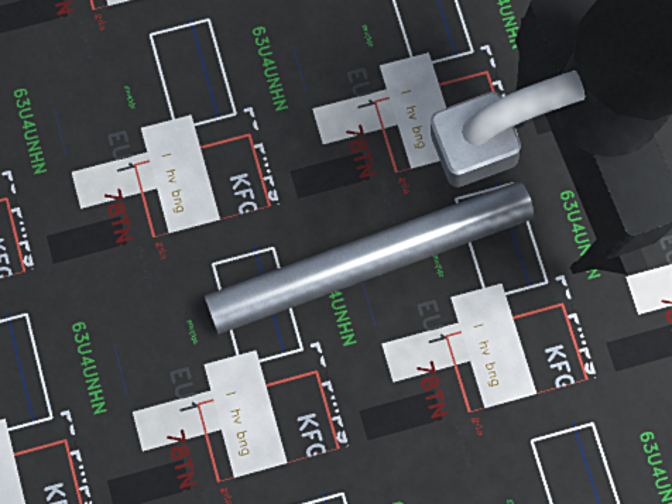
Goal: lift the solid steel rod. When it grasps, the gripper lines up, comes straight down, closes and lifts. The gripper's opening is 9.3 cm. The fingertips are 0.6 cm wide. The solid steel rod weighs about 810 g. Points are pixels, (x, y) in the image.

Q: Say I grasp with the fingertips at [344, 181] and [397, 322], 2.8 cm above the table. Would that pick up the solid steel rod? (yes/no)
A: no
